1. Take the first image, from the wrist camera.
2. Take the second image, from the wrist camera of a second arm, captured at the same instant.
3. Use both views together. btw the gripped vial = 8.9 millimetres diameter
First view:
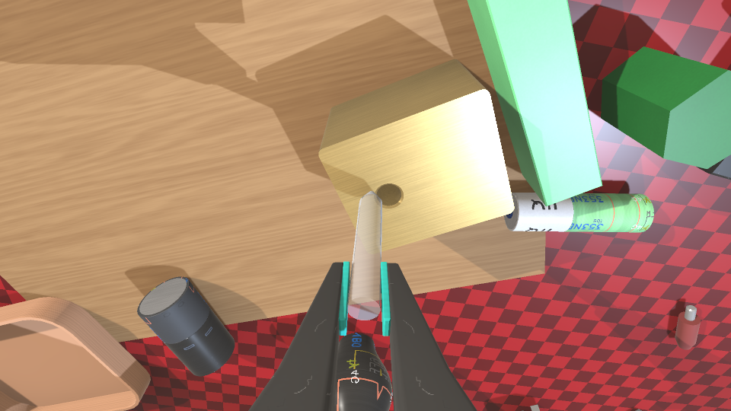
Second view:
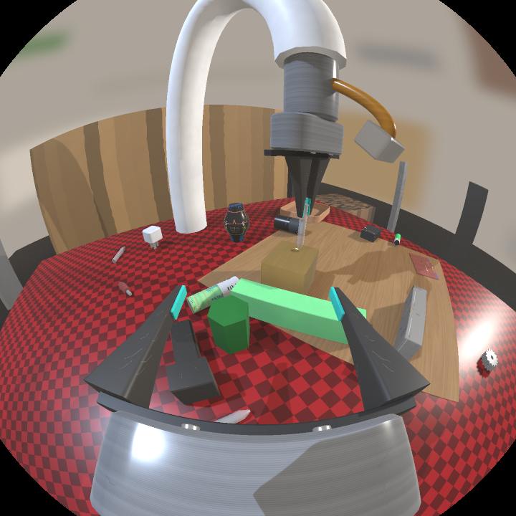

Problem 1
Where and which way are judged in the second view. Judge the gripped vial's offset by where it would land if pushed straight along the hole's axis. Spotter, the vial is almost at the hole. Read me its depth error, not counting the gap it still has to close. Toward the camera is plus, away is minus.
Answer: -4.7 mm
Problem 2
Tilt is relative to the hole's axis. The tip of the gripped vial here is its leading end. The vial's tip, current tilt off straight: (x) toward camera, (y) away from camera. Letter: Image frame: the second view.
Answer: x
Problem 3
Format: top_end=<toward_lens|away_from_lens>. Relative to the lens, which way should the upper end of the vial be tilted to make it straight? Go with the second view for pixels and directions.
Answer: top_end=toward_lens
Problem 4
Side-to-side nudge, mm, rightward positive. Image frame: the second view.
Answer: -5.5 mm
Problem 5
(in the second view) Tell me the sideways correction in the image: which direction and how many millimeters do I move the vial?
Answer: Left, 5.5 mm
